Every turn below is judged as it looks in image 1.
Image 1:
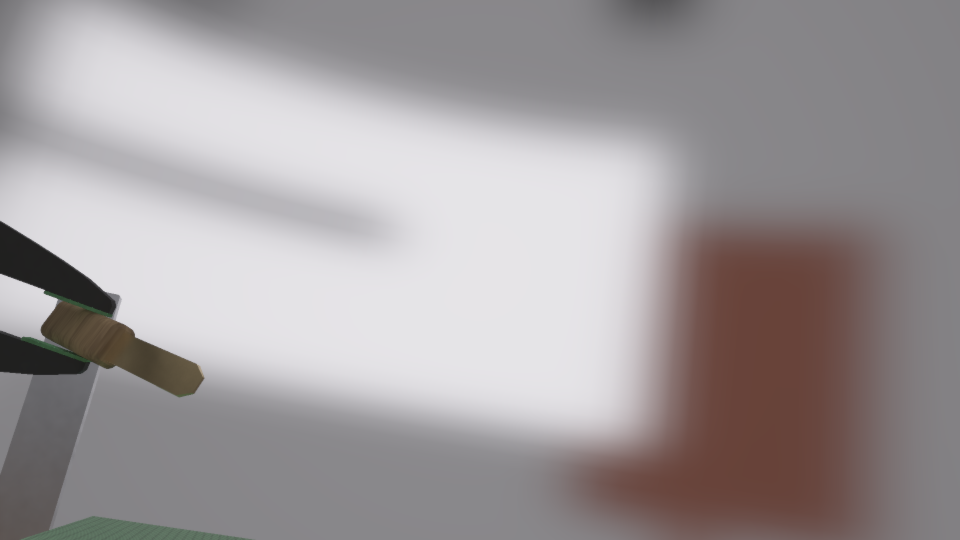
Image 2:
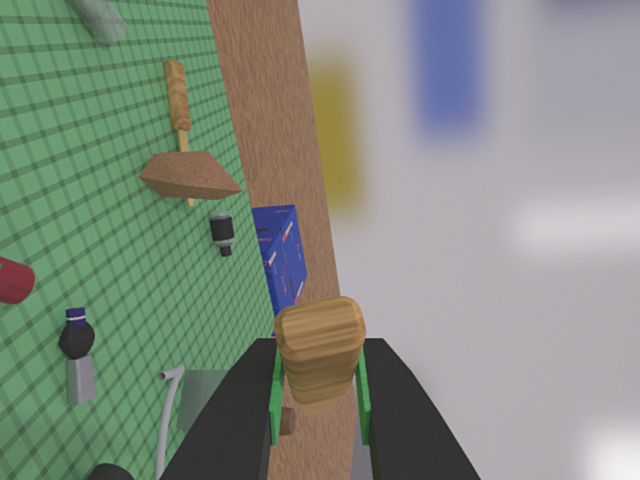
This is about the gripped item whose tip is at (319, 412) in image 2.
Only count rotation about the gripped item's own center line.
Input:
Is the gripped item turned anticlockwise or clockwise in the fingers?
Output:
Clockwise

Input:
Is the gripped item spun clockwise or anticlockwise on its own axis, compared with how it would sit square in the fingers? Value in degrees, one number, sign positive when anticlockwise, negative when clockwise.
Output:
-13
